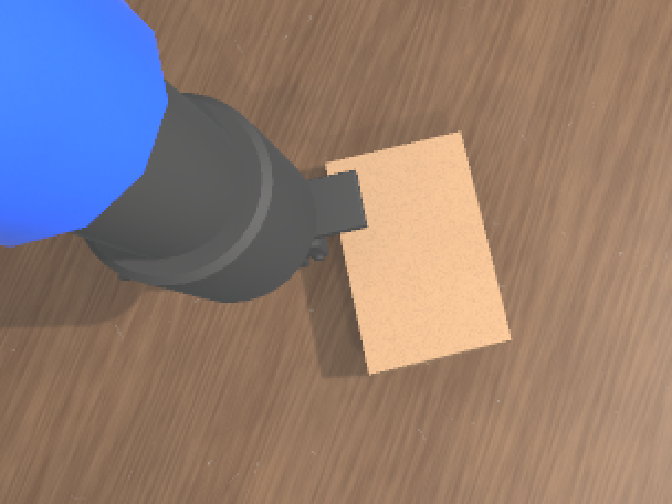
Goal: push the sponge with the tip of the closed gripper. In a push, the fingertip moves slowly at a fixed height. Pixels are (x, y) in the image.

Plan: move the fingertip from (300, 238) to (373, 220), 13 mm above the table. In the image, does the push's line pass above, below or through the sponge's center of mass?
Above it

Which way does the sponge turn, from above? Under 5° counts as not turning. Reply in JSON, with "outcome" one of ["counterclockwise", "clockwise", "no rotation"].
{"outcome": "clockwise"}
